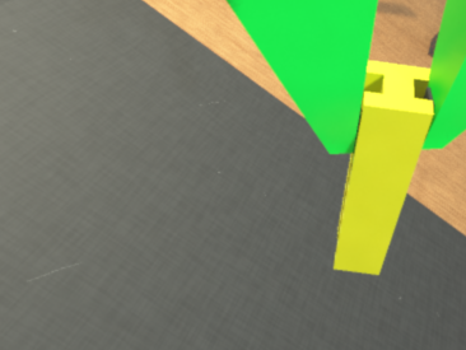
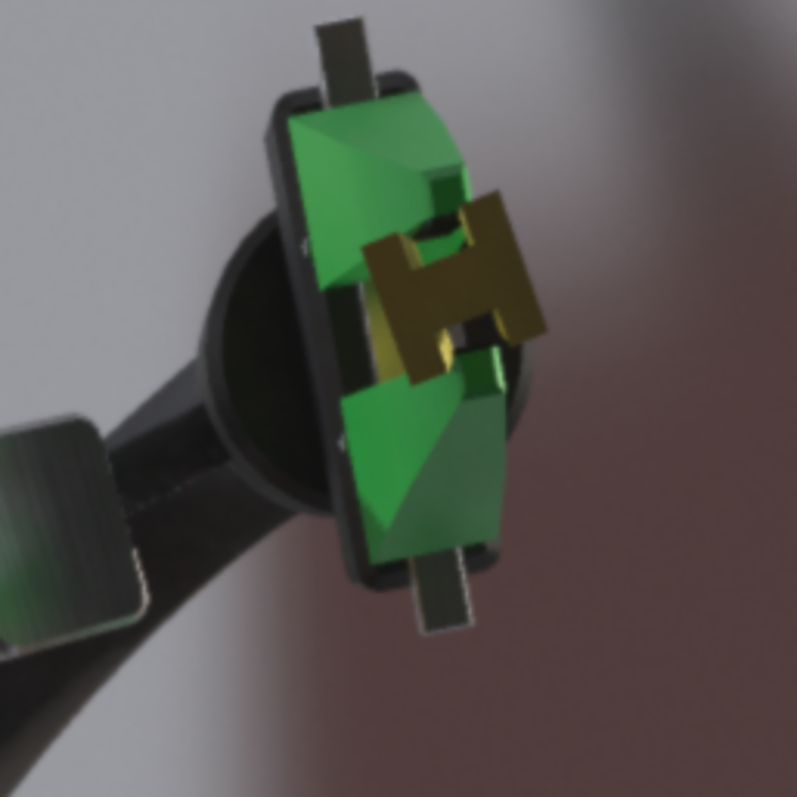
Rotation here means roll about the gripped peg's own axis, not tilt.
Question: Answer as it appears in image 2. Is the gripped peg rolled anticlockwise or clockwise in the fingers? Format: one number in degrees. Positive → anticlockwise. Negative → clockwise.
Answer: 10
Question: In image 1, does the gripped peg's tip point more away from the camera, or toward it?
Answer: away
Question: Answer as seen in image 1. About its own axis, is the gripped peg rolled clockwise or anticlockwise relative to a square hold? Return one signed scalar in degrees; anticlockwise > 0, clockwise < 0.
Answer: -10
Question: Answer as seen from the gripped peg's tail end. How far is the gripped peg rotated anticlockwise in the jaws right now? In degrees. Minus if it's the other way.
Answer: -10
